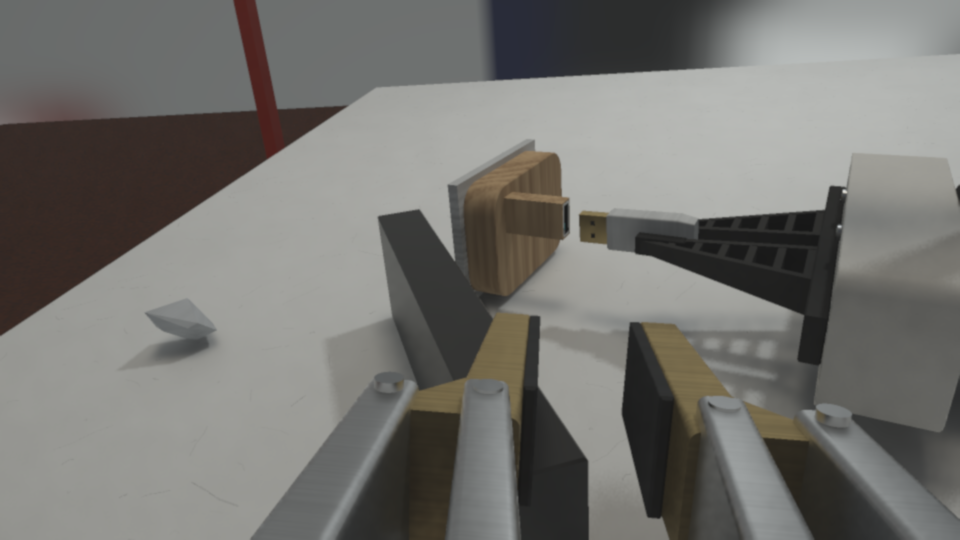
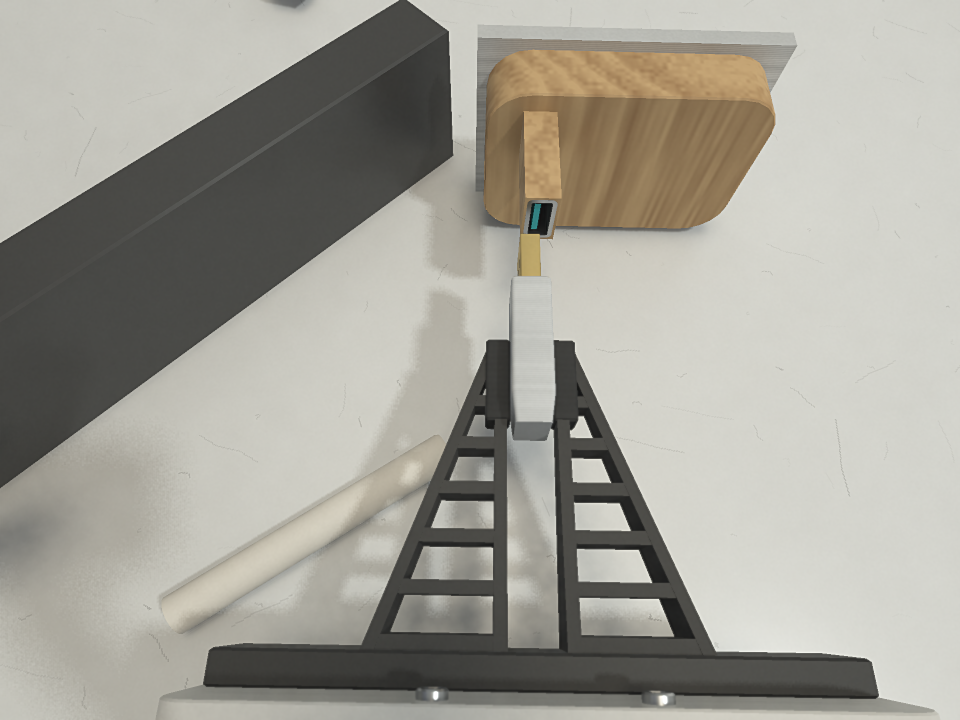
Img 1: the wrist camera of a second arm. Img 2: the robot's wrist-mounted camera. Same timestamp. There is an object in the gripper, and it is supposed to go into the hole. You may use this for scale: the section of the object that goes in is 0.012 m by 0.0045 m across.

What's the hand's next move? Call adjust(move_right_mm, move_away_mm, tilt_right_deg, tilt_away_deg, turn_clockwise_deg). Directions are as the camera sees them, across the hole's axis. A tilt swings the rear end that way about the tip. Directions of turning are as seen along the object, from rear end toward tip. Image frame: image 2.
adjust(2.9, -1.0, 0, 2, 1)
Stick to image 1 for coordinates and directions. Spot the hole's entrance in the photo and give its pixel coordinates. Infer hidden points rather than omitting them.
(566, 218)
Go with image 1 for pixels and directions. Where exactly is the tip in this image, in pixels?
(581, 226)
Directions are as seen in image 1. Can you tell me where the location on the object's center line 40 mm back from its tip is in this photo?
(682, 235)
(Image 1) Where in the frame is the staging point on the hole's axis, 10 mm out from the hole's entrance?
(589, 221)
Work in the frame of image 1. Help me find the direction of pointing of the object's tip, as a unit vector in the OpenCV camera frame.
[-0.87, -0.12, 0.48]
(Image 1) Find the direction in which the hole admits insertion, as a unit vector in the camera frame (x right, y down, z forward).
[-0.87, -0.14, 0.46]
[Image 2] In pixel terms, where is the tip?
(528, 248)
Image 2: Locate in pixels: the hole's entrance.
(539, 219)
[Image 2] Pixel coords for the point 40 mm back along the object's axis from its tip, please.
(531, 409)
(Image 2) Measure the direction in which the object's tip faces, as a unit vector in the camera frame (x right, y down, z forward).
[0.02, -0.91, 0.42]
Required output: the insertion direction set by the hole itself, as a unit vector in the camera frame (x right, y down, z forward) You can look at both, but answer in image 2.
[0.02, -0.92, 0.40]
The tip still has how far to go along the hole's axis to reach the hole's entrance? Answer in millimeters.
7.5 mm
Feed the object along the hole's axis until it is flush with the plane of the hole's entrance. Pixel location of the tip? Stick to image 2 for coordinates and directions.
(527, 222)
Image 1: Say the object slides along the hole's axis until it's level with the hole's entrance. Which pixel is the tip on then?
(563, 224)
